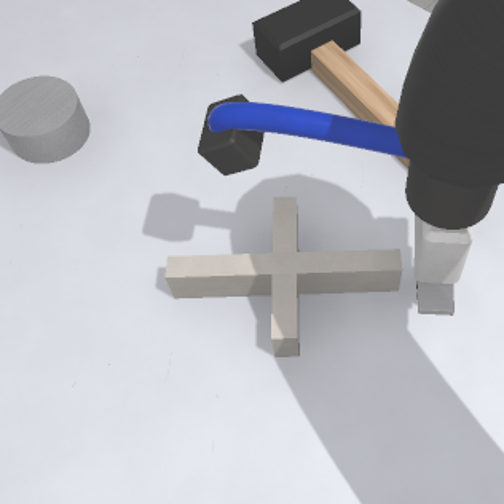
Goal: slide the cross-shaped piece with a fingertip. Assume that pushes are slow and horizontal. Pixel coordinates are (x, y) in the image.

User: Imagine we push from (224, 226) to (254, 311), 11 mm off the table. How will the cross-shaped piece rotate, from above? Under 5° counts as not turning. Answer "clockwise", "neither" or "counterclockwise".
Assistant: counterclockwise
